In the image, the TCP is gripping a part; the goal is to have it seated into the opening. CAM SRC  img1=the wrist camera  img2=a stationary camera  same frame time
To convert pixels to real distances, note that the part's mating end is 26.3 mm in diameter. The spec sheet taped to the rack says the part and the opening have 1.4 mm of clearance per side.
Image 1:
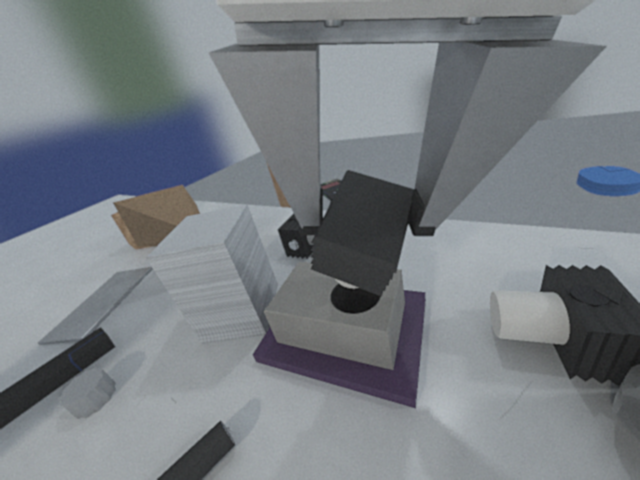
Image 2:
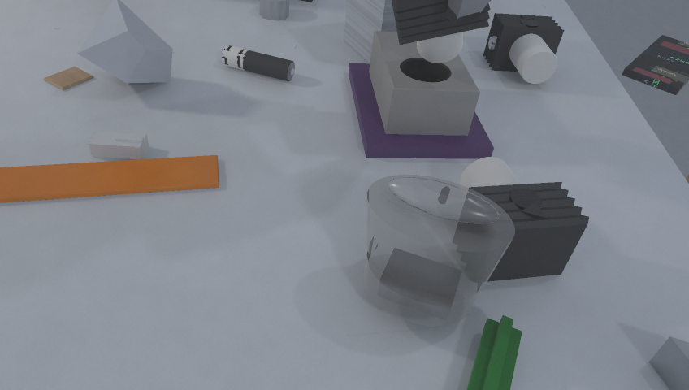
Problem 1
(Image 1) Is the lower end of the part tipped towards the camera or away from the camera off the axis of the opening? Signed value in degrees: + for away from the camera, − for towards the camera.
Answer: 27
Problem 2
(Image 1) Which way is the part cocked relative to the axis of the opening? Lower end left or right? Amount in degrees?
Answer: left, 13°
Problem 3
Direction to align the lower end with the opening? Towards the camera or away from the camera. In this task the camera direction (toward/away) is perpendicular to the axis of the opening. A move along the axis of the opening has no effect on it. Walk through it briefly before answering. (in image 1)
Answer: Image 1: lower end at [351, 268], opening at [355, 294]
Image 2: lower end at [440, 45], opening at [425, 69]
Let g be the gap along the axis, d the offset away from image 1's camera, and s the offset to the right in image 1
s ≈ 1.0 mm
In image 1 it looks 15.0 mm out along the axis: 0.73 g + 0.69 d = 15.0
In image 2 it looks 5.6 mm across the axis (right is positive): 0.75 d + 0.66 s = 5.6
Solving: g = 14.3 mm, d = 6.6 mm
Answer: towards
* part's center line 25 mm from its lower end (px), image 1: [358, 247]
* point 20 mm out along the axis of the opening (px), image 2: [431, 37]
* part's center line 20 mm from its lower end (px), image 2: [438, 21]
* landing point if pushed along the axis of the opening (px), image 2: [435, 68]
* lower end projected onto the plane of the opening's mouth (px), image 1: [355, 286]
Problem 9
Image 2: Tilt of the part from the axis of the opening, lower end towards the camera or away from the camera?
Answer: away
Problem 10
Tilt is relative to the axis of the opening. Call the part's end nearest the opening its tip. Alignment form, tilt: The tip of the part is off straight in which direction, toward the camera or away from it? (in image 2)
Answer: The tip is off straight by 28° away from the camera.
